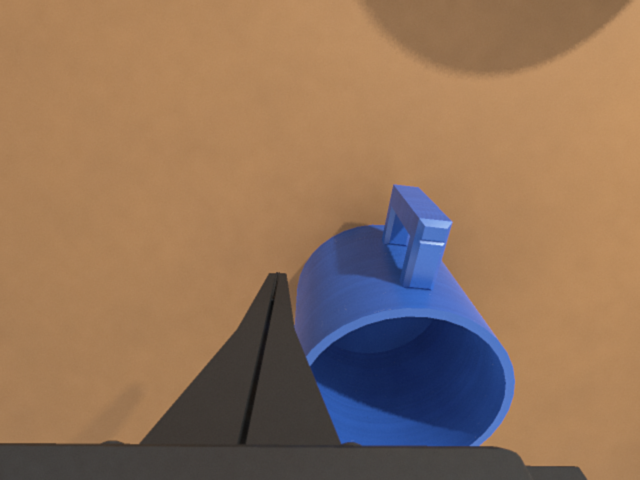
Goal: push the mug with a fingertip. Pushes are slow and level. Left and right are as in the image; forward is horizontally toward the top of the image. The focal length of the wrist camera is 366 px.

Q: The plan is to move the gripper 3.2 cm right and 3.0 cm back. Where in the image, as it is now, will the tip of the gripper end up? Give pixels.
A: (363, 347)

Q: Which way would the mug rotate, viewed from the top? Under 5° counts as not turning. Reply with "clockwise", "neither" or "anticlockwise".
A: neither
